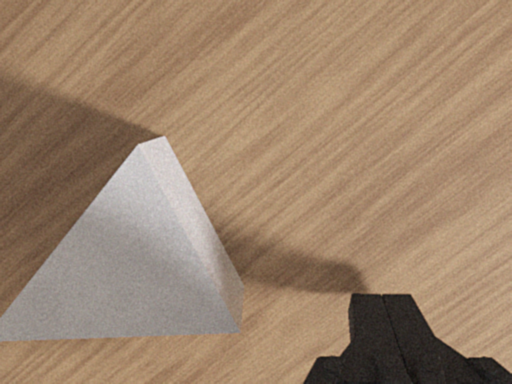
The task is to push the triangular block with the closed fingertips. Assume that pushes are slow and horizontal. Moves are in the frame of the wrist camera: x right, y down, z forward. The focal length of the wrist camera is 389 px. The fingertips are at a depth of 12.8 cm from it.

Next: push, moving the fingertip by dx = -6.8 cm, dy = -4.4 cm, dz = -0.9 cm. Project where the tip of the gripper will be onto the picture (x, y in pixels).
[163, 168]

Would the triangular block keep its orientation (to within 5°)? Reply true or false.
false
